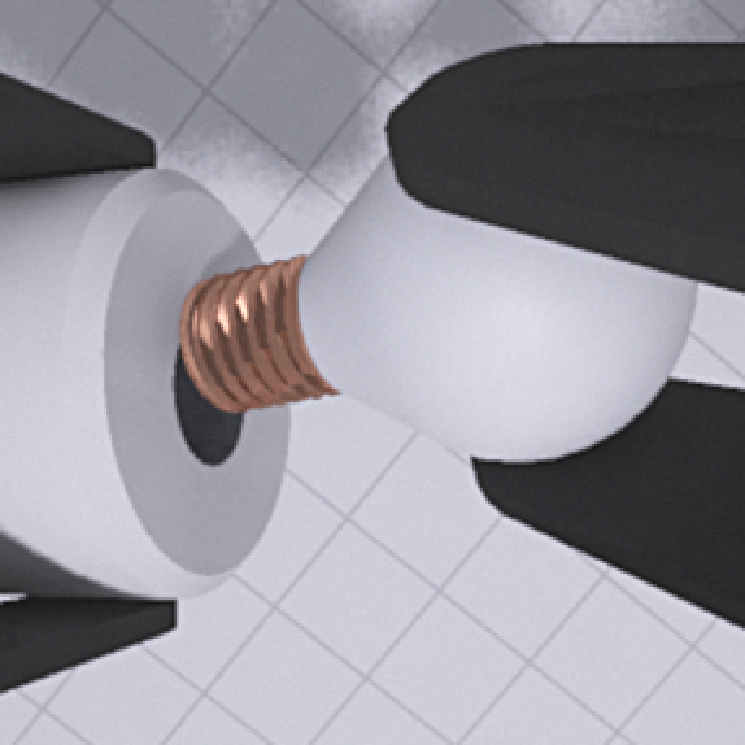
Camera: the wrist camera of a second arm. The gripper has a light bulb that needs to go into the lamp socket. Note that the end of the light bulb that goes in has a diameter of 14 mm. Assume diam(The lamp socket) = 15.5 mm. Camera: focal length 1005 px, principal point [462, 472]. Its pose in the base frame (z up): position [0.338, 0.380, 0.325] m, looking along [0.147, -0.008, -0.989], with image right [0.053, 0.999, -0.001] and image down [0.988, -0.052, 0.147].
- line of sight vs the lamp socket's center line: 62.2°
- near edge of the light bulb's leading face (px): [178, 348]
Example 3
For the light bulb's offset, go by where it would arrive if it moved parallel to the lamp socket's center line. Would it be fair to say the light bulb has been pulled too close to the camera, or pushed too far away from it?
pulled
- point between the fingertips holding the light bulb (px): [456, 286]
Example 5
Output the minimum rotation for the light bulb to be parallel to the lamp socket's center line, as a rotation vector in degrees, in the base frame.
[-10, 2, -7]
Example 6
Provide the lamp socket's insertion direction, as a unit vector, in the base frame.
[0.00, -0.97, -0.24]
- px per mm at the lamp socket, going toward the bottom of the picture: 9.7
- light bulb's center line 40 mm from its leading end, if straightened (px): [623, 325]
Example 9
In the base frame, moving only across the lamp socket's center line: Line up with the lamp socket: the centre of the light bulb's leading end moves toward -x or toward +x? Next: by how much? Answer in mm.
+x, 4.7 mm
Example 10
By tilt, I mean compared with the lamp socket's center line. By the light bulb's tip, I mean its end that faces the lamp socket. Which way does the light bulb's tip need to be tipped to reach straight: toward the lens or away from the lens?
Toward the lens, by 10.0°.
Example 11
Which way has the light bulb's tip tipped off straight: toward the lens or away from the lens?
Away from the lens, by 10.0°.
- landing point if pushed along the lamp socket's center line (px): [198, 347]
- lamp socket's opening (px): [211, 392]
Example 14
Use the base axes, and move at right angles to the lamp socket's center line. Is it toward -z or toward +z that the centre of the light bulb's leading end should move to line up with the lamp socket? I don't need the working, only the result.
-z
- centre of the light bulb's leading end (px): [222, 346]
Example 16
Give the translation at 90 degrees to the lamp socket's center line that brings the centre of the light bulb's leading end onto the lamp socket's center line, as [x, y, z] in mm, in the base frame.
[4.7, 0.4, -1.8]
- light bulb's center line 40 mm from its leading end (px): [603, 266]
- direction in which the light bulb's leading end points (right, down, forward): [-0.90, 0.12, 0.42]
